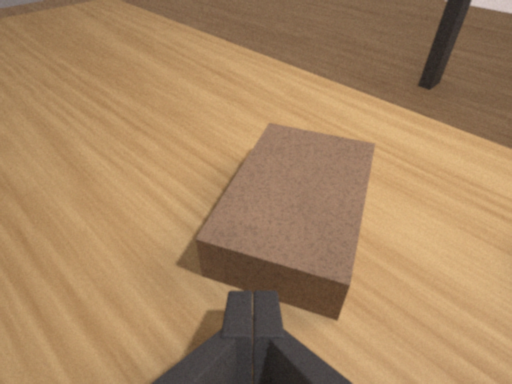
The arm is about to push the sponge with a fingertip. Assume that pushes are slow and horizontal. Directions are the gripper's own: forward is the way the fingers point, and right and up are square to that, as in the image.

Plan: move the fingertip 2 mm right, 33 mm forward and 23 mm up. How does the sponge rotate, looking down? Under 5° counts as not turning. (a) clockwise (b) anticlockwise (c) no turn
a
